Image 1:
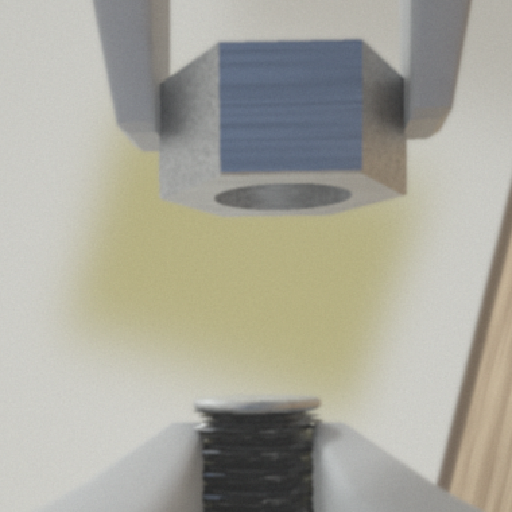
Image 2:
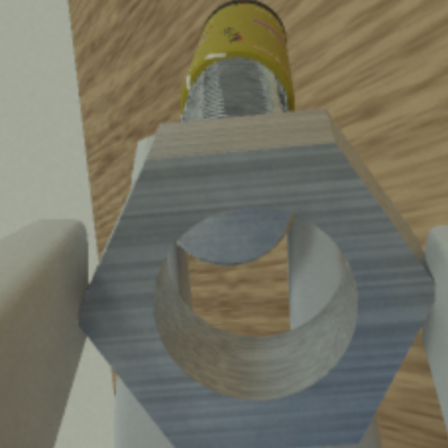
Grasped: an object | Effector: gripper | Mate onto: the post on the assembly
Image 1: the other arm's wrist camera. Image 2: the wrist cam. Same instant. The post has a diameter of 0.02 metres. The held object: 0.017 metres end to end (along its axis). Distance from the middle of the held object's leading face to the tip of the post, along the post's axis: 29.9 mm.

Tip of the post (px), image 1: [256, 397]
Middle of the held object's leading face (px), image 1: [282, 197]
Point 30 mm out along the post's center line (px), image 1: [254, 194]
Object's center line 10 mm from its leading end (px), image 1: [282, 130]
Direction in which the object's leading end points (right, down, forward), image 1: [0.01, 1.00, 0.04]
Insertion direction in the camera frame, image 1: [0.01, 1.00, 0.04]
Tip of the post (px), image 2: [227, 201]
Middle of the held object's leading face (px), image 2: [255, 252]
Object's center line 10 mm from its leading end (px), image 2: [255, 282]
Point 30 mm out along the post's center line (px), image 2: [220, 273]
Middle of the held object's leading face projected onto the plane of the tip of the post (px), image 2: [256, 184]
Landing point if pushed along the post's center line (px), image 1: [284, 396]

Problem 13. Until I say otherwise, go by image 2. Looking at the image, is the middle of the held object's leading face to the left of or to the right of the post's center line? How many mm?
Right, 3.9 mm

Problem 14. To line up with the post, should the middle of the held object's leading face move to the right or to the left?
Left

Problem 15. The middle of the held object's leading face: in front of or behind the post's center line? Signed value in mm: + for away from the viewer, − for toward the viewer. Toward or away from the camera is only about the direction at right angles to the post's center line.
-2.7

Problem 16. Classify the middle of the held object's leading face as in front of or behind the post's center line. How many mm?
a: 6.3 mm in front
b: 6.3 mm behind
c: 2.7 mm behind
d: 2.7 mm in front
d

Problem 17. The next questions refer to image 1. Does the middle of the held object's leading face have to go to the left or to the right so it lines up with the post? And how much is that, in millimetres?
Left, 4.1 mm
